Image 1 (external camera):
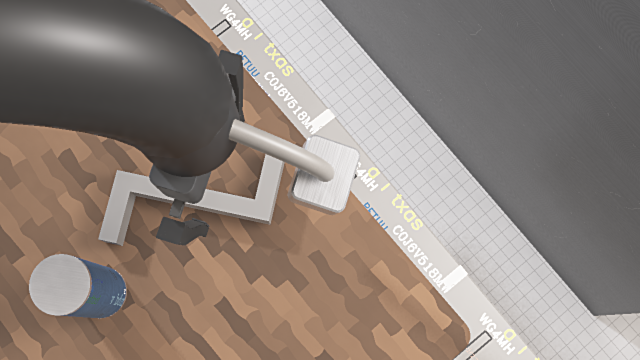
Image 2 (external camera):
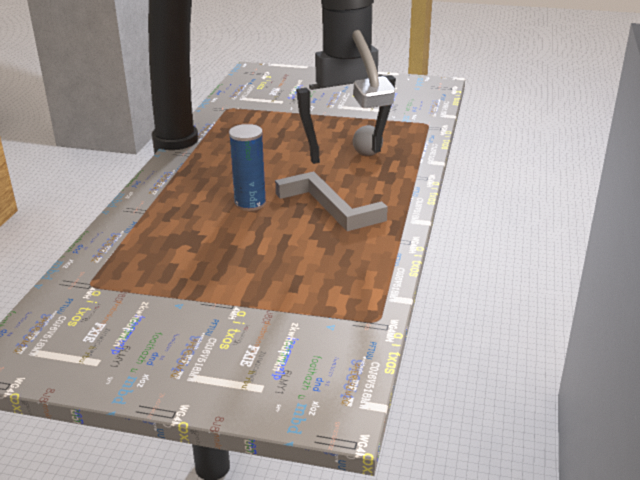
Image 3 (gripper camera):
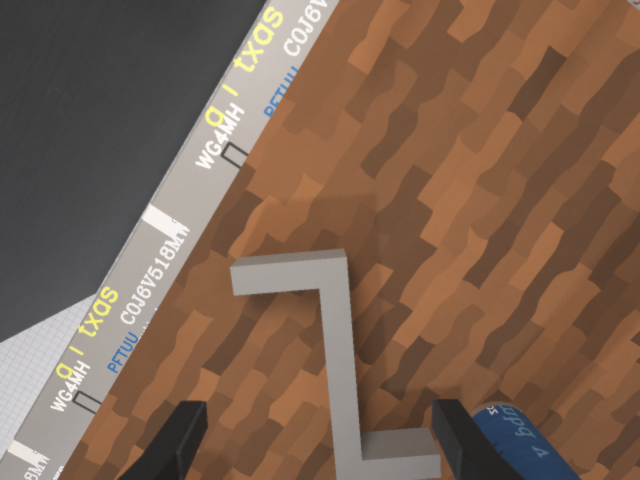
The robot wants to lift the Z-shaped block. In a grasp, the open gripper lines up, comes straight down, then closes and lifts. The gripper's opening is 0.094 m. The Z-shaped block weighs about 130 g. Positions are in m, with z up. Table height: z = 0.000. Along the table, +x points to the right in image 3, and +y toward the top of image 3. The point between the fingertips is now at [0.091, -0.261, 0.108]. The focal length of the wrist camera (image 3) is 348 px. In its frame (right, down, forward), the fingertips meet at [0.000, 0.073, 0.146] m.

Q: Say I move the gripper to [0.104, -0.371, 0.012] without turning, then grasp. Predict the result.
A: A finger hits the Z-shaped block on the way in.
